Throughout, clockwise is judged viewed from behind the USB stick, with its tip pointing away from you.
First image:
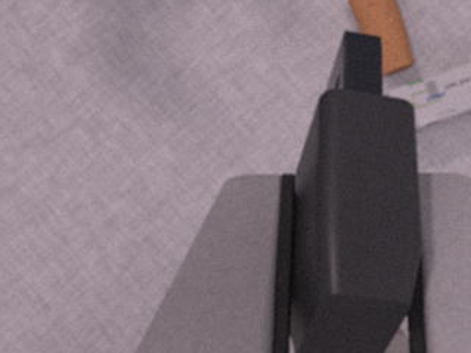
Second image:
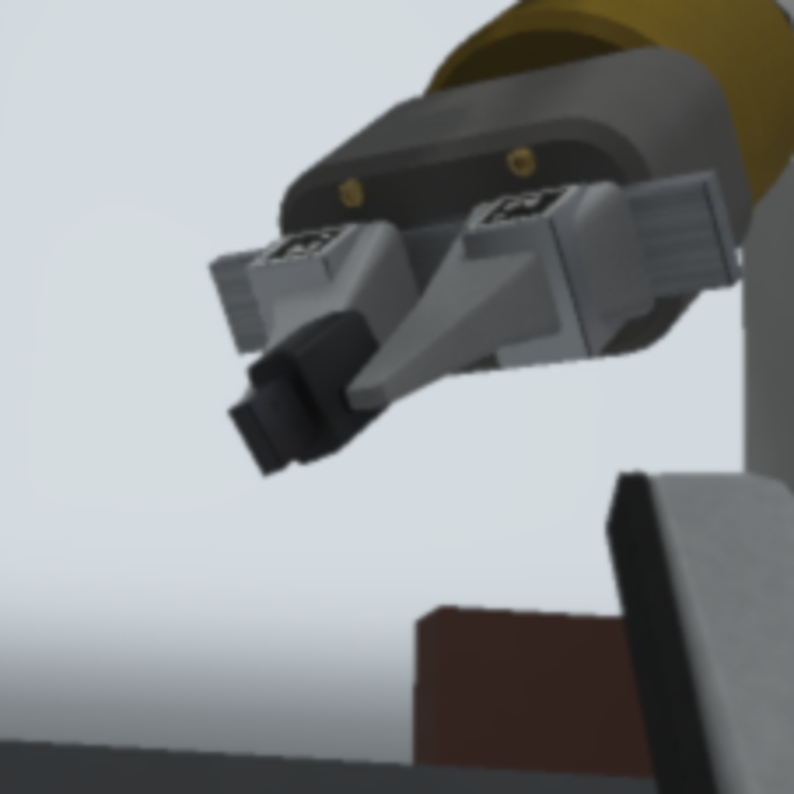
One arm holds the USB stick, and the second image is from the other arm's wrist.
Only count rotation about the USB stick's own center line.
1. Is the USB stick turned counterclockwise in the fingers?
No
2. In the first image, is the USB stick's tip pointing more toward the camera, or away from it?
Away
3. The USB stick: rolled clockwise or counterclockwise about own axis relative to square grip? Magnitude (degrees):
Clockwise, 14 degrees
